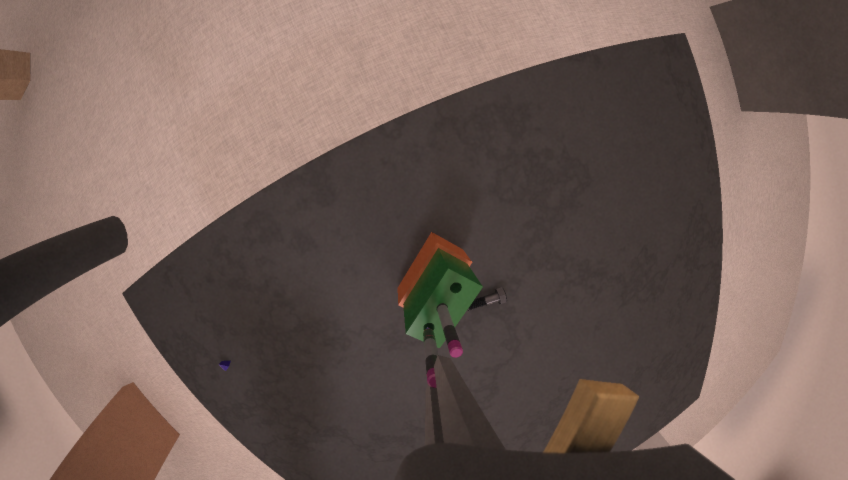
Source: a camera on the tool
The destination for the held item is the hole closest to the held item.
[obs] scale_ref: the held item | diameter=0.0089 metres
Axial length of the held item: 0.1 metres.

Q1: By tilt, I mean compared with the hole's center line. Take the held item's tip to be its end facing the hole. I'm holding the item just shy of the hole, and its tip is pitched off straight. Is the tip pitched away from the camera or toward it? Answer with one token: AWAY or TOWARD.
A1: AWAY
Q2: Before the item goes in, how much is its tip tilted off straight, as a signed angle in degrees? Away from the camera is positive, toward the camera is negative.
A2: +15°
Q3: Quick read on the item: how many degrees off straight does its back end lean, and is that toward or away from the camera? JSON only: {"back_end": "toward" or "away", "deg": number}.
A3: {"back_end": "toward", "deg": 15}
